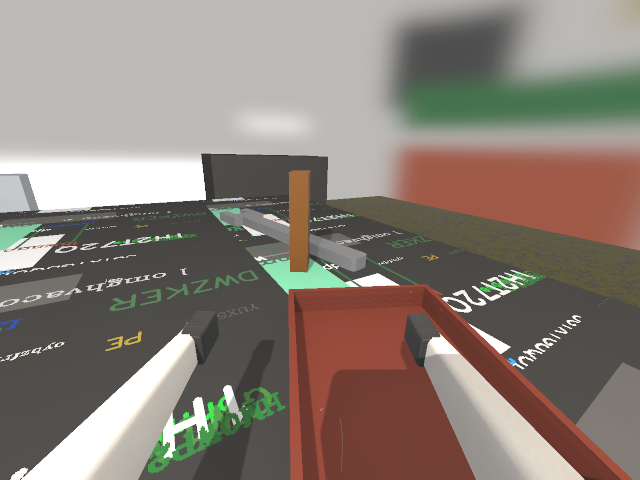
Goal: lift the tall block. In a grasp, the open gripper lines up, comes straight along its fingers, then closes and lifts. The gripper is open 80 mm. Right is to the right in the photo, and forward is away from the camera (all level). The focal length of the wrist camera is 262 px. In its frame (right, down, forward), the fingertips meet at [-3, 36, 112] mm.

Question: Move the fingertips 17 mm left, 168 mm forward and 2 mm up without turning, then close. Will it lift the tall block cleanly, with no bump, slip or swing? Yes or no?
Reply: Yes

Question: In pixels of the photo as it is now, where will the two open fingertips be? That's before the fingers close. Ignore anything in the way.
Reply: [261, 220] and [339, 221]
